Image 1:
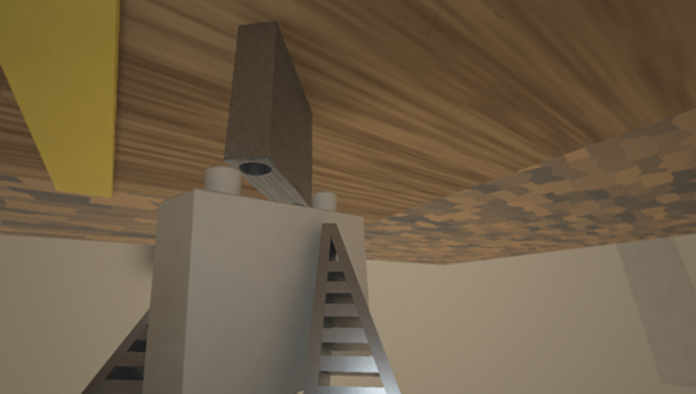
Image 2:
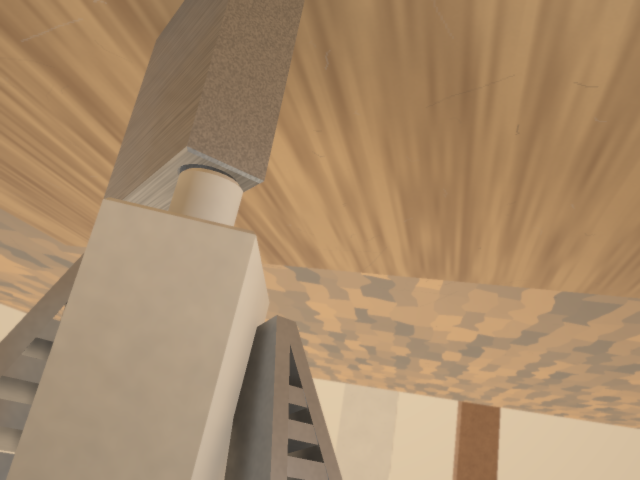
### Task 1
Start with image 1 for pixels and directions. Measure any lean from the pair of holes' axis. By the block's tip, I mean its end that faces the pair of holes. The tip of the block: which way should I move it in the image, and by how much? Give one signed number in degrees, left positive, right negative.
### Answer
-2°
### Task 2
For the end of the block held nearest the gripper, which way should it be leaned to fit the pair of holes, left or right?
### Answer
left
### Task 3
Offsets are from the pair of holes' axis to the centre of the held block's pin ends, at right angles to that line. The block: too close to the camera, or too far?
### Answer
Too close
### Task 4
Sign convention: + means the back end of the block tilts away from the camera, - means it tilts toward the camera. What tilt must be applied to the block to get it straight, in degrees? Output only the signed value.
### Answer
-6
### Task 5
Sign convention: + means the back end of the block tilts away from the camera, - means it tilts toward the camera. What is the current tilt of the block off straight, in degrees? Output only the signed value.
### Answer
+6
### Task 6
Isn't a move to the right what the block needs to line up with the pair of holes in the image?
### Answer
No
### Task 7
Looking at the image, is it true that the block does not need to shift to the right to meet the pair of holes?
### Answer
Yes
